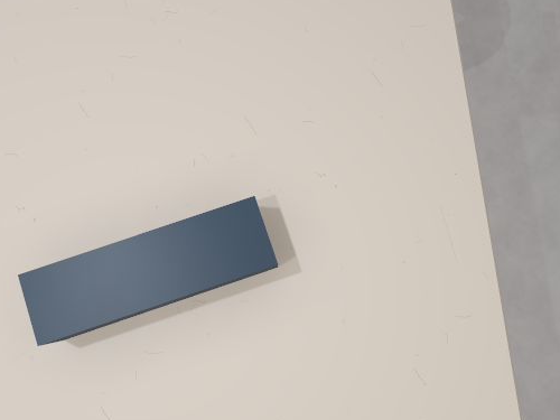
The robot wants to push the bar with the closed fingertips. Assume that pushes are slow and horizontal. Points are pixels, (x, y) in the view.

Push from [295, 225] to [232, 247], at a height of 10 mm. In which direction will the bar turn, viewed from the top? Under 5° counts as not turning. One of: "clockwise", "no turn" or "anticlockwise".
no turn
